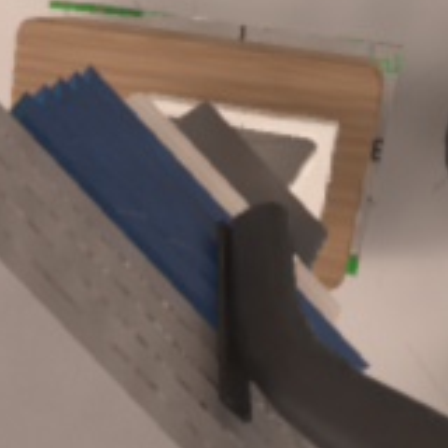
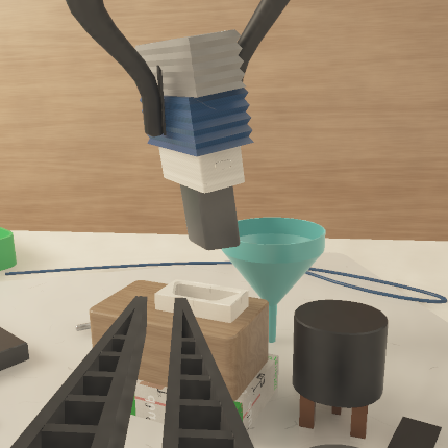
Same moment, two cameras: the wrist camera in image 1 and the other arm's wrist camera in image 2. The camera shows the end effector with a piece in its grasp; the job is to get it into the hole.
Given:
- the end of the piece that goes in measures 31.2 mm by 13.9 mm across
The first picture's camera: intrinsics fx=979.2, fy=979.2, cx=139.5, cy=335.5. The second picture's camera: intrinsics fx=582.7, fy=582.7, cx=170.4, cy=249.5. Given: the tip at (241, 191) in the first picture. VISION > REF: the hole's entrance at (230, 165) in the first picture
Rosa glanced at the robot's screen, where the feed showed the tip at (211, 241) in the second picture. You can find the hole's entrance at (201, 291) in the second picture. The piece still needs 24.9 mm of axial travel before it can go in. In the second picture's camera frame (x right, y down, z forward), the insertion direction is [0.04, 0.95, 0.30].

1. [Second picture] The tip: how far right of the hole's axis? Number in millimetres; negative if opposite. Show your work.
Tip at (211, 241), hole at (201, 291)
Gap along the axis ≈ 24.9 mm
Pushed straight in, it lands at (212, 293)
Its miss has a component of 10.6 px right
Scale that way ≈ 2.17 px/mm
Offset = 10.6 / 2.17 = 4.9 mm
Answer: +4.9

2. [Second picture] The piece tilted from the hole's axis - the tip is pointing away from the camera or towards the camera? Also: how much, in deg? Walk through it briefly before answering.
If it were straight, the piece would be seen about 74° from end-on
It's seen about 70° from end-on
Its tail end leans 74 - 70 = 4° towards the camera, so its tip points away from the camera
Answer: Away, 4°

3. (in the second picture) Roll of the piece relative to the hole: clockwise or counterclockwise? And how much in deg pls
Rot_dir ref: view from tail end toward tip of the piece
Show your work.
Across its tip, its midline runs from (197, 245) to (223, 237)
Matched to the hole, that would run from (204, 246) to (217, 235)
So it's rolled about 38° clockwise
Answer: Clockwise, 38°

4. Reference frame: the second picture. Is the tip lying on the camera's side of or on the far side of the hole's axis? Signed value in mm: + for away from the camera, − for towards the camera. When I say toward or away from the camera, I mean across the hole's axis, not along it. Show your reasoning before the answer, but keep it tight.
Tip at (211, 241), hole at (201, 291)
Gap along the axis ≈ 24.9 mm
Pushed straight in, it lands at (212, 293)
Its miss has a component of 2.0 px towards the camera
Scale that way ≈ 0.79 px/mm
Offset = 2.0 / 0.79 = 2.5 mm
Answer: -2.5

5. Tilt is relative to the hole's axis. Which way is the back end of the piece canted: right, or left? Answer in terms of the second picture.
It's canted left.
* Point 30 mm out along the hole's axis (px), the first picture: (205, 190)
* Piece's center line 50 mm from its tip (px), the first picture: (154, 291)
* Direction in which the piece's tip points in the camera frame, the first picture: [0.31, -0.38, 0.87]
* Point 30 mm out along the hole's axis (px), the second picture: (199, 229)
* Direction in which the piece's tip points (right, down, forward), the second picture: [0.16, 0.93, 0.34]
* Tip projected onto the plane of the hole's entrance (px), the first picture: (257, 170)
